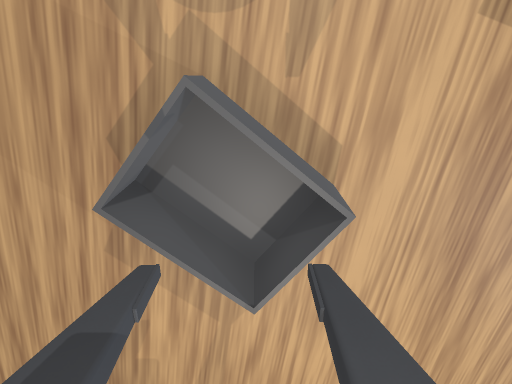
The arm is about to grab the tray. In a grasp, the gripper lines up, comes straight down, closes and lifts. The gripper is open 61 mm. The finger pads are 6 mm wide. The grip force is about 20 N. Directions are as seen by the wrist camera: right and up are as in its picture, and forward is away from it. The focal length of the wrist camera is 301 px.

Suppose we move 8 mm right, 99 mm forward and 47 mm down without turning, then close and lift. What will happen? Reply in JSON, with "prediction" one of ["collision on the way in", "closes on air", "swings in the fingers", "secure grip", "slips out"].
{"prediction": "slips out"}

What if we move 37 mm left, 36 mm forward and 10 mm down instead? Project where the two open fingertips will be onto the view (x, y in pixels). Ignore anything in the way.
(112, 271) and (226, 271)

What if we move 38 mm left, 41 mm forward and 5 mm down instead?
(114, 258) and (225, 258)
